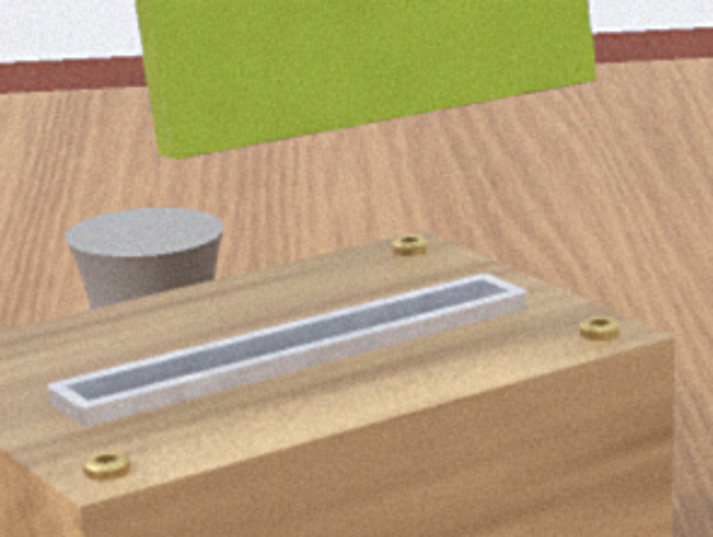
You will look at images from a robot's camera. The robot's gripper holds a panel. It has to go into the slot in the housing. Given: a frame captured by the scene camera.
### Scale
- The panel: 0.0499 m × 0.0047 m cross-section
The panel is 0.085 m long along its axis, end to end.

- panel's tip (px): (385, 117)
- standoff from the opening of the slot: 18.4 mm
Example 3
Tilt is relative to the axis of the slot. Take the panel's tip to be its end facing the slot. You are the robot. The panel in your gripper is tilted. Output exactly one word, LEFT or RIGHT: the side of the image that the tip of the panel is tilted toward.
RIGHT
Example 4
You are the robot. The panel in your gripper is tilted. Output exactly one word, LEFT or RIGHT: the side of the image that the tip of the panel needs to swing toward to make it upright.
LEFT
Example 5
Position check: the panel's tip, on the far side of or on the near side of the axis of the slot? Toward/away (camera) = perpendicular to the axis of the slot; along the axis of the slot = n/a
far side
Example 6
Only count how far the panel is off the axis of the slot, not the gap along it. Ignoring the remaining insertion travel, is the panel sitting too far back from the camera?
Yes.
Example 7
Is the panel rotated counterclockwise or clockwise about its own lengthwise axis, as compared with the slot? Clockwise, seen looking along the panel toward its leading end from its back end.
clockwise
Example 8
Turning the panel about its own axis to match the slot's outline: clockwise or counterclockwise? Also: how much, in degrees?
6° counterclockwise
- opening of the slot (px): (297, 336)
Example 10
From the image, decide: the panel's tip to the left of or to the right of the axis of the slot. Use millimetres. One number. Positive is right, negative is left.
+10.5
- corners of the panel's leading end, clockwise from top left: (158, 156), (575, 79), (596, 81), (175, 160)
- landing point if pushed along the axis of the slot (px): (393, 283)
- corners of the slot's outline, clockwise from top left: (64, 385), (482, 278), (510, 291), (88, 401)
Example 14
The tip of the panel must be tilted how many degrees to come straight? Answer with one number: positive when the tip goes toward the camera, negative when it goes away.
-8°
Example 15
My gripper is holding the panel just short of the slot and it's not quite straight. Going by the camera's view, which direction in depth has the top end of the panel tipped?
Away from the camera
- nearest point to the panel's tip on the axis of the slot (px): (285, 162)
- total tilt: 9°
